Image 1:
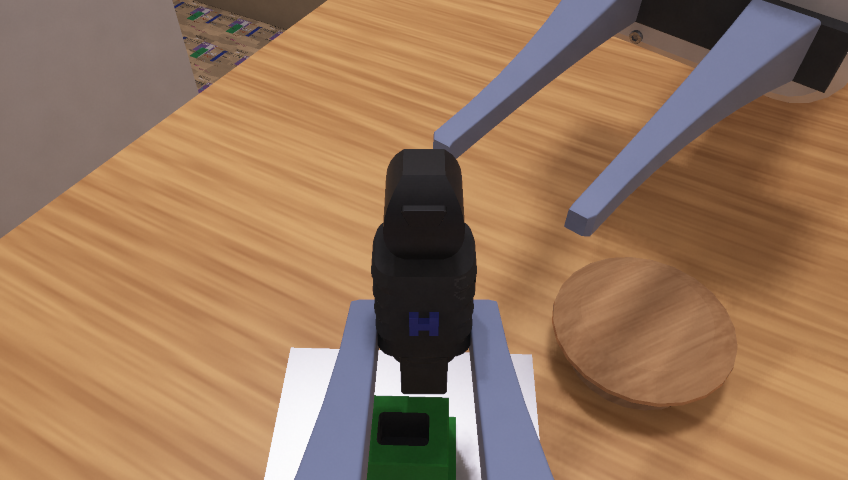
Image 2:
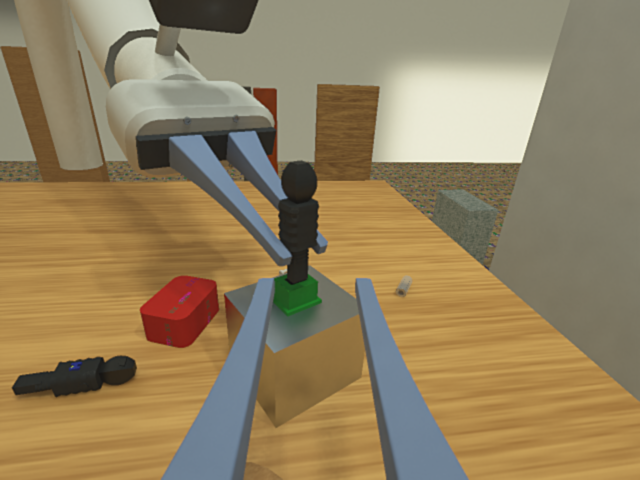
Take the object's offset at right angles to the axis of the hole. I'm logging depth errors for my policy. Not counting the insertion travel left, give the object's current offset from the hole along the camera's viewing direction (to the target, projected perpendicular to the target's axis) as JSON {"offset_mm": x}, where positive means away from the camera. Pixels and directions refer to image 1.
{"offset_mm": 8.0}

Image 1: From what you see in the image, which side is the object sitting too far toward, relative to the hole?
The right
